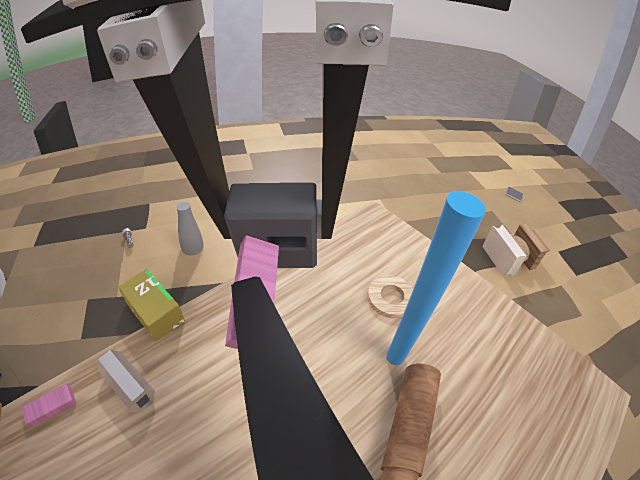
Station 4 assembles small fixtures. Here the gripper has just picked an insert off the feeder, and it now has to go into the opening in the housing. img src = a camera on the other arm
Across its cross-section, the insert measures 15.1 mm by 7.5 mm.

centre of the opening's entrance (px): (286, 243)
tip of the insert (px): (259, 245)
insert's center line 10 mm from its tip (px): (257, 265)
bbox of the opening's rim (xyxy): [266, 237, 306, 249]
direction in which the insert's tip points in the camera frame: [0.00, -0.77, 0.63]
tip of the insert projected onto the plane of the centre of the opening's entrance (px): (259, 244)
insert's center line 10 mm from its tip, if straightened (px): (257, 266)

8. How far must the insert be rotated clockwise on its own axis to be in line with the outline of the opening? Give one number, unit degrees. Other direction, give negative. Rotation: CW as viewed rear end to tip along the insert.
-28

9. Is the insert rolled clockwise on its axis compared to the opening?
yes

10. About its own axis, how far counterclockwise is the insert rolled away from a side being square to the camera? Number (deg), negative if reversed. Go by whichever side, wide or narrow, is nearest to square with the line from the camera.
-16

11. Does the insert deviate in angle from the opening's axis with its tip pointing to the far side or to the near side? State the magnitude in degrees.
far side, 3°

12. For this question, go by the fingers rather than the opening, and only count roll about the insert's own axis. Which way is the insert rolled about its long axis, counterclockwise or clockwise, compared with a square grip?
clockwise

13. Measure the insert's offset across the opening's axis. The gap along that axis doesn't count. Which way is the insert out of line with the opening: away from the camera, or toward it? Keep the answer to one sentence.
It is out of line away from the camera.

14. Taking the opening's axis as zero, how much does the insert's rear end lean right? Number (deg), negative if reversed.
0
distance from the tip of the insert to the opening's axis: 11.4 mm
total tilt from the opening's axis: 3°
